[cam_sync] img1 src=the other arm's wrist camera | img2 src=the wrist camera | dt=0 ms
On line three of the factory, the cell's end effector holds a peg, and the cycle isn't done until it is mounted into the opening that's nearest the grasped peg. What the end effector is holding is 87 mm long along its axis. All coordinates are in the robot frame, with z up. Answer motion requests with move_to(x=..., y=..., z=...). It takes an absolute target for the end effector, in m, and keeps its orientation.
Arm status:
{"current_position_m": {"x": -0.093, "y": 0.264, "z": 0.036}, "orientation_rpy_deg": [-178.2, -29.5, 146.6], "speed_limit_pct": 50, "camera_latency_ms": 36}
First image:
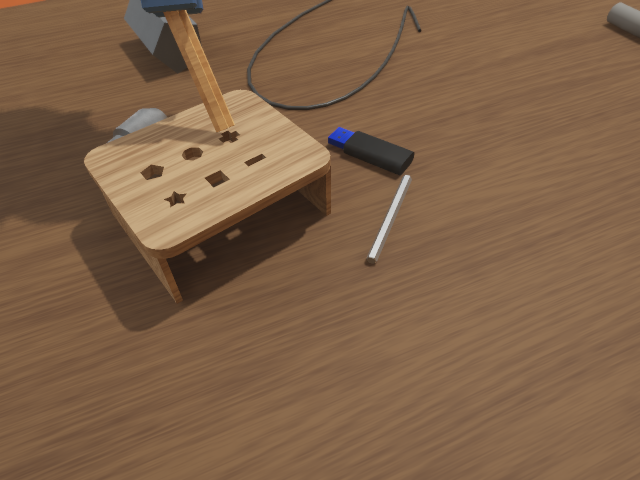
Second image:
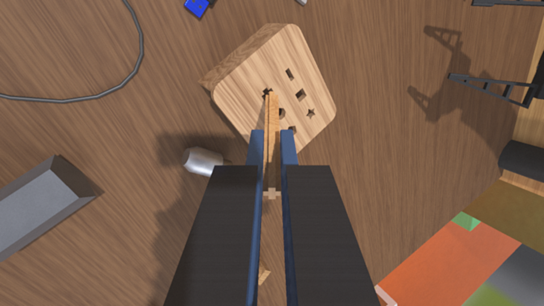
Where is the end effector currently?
{"x": -0.093, "y": 0.264, "z": 0.036}
